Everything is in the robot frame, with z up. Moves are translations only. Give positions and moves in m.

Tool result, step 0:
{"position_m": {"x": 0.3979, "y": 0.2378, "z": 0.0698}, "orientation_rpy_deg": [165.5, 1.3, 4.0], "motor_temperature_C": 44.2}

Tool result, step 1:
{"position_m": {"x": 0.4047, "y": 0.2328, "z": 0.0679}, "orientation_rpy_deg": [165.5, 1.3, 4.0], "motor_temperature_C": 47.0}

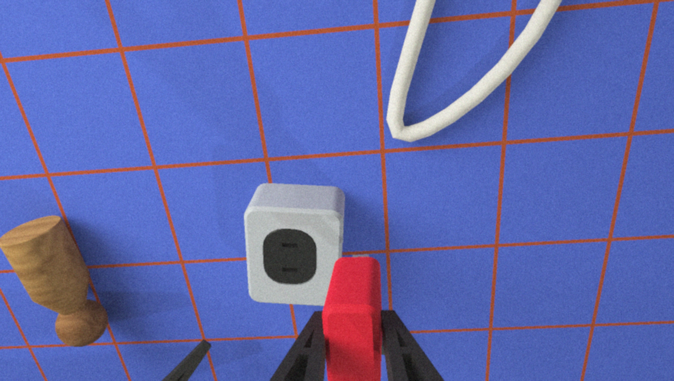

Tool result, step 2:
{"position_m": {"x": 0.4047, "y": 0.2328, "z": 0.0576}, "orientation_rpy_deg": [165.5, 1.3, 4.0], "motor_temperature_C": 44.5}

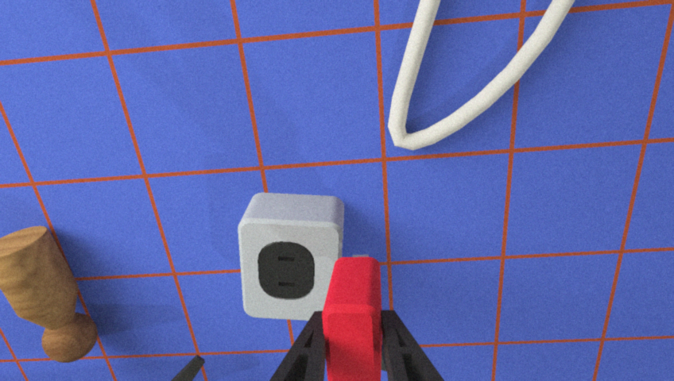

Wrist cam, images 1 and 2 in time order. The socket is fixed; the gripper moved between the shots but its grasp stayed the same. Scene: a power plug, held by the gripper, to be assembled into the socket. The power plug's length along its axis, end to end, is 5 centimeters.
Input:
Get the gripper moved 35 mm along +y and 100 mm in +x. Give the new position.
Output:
{"x": 0.5047, "y": 0.2678, "z": 0.0576}
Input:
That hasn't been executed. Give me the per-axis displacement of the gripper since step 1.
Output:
{"x": 0.0000, "y": 0.0000, "z": -0.0103}
